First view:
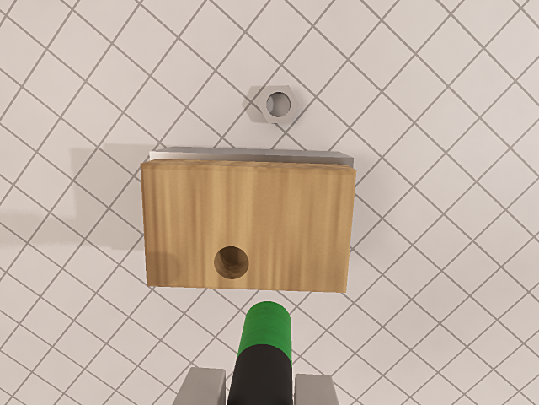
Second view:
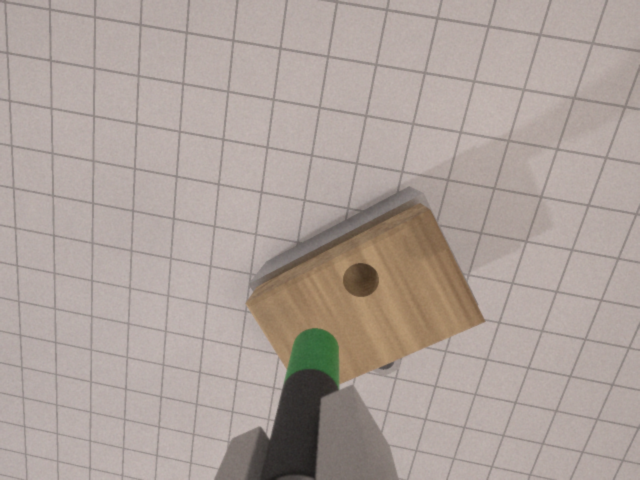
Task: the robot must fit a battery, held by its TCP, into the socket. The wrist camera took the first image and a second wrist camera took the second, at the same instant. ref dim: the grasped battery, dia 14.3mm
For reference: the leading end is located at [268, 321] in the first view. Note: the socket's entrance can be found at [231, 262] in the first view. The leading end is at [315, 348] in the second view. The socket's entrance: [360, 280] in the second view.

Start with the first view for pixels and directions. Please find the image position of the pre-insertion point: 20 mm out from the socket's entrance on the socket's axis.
[224, 283]
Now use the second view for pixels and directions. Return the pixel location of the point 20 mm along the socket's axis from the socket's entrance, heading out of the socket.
[362, 299]
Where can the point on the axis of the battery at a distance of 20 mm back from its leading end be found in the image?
[310, 390]
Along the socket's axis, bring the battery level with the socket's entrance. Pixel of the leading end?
[325, 295]
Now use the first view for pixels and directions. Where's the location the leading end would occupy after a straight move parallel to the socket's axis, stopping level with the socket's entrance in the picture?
[269, 266]
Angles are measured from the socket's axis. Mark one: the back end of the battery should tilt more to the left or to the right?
right
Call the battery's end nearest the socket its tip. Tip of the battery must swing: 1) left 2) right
1
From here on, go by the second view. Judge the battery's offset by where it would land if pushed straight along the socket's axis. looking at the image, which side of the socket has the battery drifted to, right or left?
left
